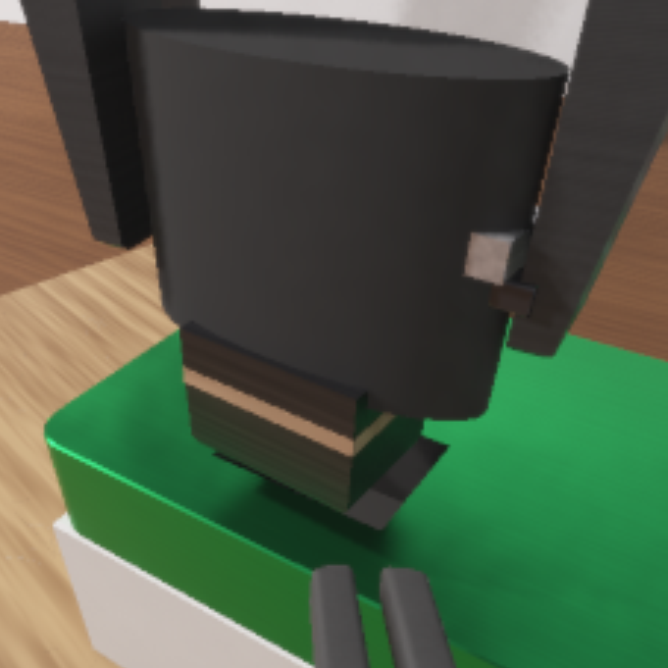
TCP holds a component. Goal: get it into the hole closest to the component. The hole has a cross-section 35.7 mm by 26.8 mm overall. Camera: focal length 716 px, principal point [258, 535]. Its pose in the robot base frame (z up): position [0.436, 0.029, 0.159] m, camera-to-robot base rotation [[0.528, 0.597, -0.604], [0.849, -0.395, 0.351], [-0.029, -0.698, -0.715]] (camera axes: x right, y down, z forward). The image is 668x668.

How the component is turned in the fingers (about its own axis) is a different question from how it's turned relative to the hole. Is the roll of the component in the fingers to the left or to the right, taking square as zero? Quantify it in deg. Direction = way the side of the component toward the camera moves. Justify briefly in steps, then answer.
Across its bottom, its midline runs from [237, 411] to [381, 476]
Square in the fingers, that would run from [231, 416] to [386, 470]
So it's rolled about 7° to the left
Final answer: 7° left
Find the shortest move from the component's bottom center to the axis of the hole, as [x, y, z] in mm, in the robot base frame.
[-4.6, 9.2, 0.0]
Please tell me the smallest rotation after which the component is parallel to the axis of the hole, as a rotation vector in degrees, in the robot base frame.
[0, 0, 0]
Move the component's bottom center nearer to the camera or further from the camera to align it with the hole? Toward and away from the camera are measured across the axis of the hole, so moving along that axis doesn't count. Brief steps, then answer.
Bottom at [305, 442], hole at [331, 450]
Gap along the axis ≈ 9.0 mm
Pushed straight in, it lands at [304, 482]
Its miss has a component of 32.5 px nearer to the camera
Scale that way ≈ 3.55 px/mm
Offset = 32.5 / 3.55 = 9.2 mm
Final answer: further
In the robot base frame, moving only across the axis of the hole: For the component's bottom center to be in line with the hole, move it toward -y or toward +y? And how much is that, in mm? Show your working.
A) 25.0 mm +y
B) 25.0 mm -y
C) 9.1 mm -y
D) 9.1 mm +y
Move to the right ≈ 4.6 mm, along [0.60, 0.80, 0.00]
Move further from the camera ≈ 9.1 mm, along [-0.80, 0.60, 0.00]
y: 4.6 × 0.8 + 9.1 × 0.6 = 9.1 mm
Final answer: D
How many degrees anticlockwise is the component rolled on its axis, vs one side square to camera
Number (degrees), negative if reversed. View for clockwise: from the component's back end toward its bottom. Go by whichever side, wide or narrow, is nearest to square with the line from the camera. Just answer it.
-35
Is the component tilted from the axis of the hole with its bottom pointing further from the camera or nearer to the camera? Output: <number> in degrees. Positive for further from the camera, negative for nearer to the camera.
0
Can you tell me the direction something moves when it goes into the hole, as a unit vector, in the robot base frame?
[0.00, 0.00, -1.00]
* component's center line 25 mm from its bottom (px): [308, 305]
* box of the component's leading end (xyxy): [198, 384, 414, 513]
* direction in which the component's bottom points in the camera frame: [0.03, 0.70, 0.72]
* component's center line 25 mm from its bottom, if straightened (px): [308, 305]
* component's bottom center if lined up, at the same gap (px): [333, 410]
